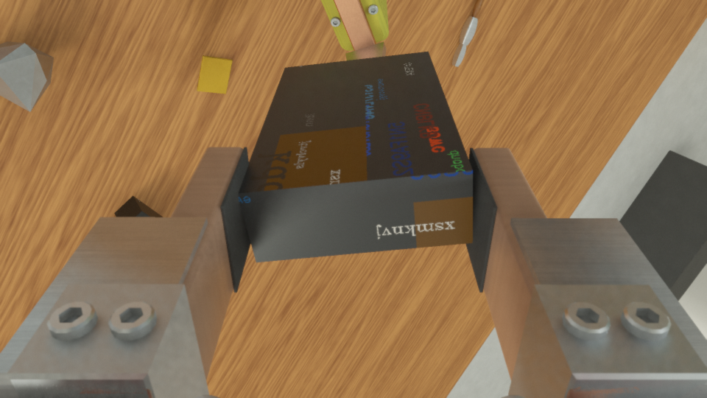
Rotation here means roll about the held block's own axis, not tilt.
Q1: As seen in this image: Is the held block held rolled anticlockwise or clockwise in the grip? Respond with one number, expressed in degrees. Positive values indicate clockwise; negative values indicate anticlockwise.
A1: -6.9
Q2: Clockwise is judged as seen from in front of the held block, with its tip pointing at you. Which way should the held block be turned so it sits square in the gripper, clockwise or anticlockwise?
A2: Anticlockwise
